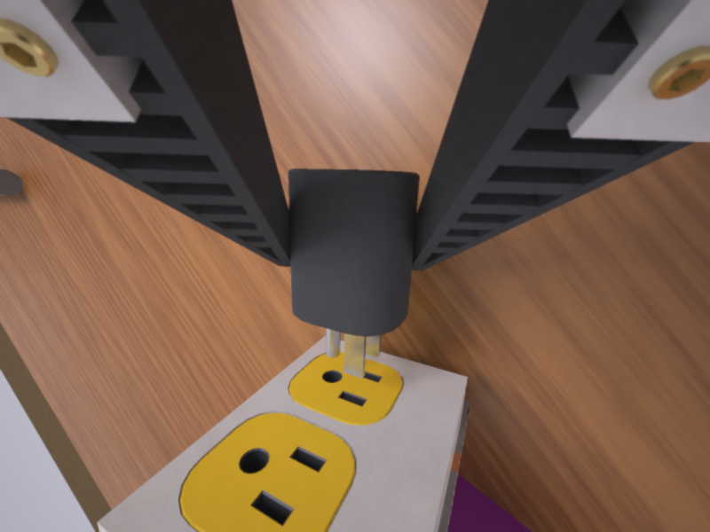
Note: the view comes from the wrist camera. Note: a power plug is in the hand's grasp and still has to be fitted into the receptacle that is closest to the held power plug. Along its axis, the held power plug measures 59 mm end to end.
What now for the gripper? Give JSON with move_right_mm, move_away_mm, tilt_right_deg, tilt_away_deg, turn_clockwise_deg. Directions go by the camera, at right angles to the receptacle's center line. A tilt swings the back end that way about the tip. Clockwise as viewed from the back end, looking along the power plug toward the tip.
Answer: {"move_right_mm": -0.2, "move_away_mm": 0.1, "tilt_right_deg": 0, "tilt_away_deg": 0, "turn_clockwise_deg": 0}

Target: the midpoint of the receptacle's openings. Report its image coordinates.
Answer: (347, 381)

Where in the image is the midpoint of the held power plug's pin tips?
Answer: (348, 359)

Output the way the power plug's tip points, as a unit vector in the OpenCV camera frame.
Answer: [-0.03, 0.96, 0.27]

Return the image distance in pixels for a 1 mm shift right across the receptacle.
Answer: 3.0

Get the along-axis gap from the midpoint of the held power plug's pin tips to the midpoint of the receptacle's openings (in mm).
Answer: 8.5 mm

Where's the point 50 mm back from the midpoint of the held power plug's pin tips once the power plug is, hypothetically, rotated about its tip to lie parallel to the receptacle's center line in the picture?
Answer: (353, 204)

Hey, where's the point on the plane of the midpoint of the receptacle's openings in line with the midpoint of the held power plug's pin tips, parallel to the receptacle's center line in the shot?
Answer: (347, 381)
